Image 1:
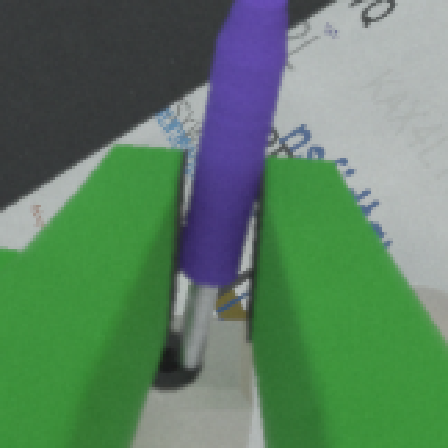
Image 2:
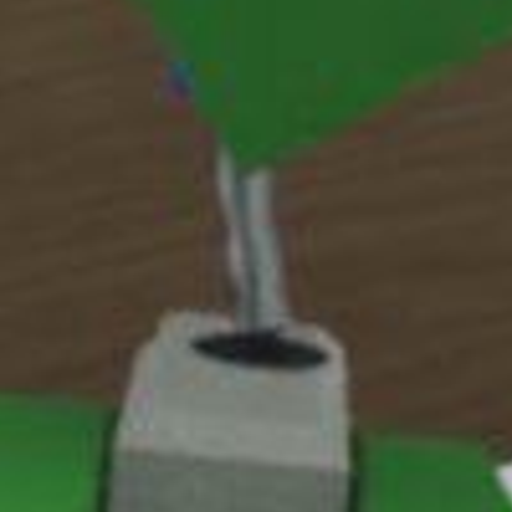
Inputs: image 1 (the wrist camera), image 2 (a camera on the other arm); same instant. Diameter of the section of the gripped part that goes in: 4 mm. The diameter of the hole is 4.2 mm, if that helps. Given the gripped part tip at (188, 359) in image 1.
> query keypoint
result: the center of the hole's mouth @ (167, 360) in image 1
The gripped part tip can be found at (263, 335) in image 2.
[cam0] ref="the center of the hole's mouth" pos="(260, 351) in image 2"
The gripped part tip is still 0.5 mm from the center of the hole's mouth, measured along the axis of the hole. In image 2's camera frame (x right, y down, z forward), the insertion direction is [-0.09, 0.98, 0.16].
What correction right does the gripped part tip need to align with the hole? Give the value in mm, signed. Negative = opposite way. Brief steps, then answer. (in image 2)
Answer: Tip at (263, 335), hole at (260, 351)
Gap along the axis ≈ 0.5 mm
Pushed straight in, it lands at (262, 342)
Its miss has a component of 1.1 px right
Scale that way ≈ 13.88 px/mm
Offset = 1.1 / 13.88 = 0.1 mm
Answer: -0.1
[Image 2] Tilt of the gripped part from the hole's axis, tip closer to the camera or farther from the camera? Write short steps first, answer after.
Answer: If it were straight, the gripped part would be seen about 77° from end-on
It's seen about 83° from end-on
Its tail end leans 83 - 77 = 6° farther from the camera, so its tip points closer to the camera
Answer: Closer
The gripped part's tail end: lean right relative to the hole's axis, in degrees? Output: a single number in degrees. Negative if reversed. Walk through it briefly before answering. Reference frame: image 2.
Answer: Tip at (263, 335)
10 mm back along its center line: (244, 199)
If it were straight, that would be at (277, 200)
The difference has a component of 33.2 px left
At about 13.89 px/mm, that's 33.2 / 13.89 = 2.4 mm
Its tail end leans asin(2.4 / 10) = 14° that way, so its tip points right
Answer: -14
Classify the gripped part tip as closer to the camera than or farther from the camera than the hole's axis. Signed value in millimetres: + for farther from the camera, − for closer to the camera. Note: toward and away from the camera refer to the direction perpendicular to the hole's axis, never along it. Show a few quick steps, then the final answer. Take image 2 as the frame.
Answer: Image 2: tip at (263, 335), hole at (260, 351)
Image 1: tip at (188, 359), hole at (167, 360)
Let g be the gap along the axis, d the offset away from image 2's camera, and s the offset to the right in image 2
s ≈ 0.1 mm
In image 2 it looks 1.2 mm out along the axis: 0.97 g + 0.24 d = 1.2
In image 1 it looks 2.9 mm across the axis (right is positive): 1.0 d - 0.01 s = 2.9
Solving: g = 0.5 mm, d = 2.9 mm
Answer: 2.9
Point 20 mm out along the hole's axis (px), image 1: (170, 281)
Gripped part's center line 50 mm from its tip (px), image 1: (249, 63)
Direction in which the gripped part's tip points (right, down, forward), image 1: [-0.13, 0.85, 0.50]
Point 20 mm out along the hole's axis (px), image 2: (289, 75)
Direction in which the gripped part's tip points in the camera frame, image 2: [0.14, 0.99, 0.04]
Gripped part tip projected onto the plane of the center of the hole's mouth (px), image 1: (188, 361)
